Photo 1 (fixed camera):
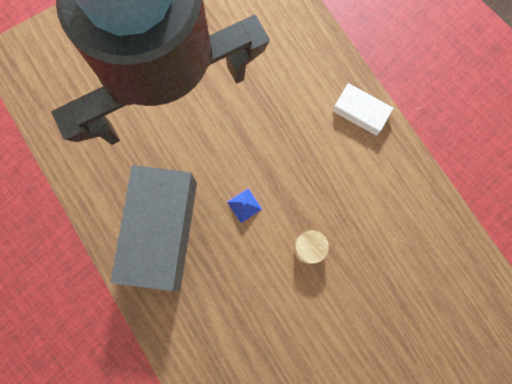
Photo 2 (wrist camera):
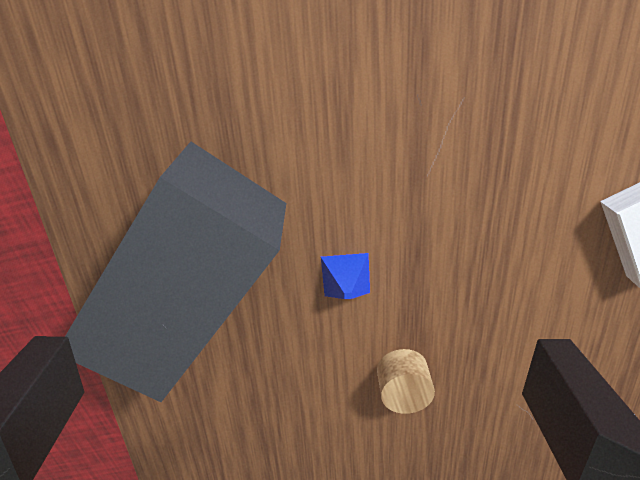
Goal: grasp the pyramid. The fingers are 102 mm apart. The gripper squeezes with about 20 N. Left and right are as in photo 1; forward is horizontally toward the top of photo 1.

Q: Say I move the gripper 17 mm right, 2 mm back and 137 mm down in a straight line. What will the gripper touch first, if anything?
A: The box
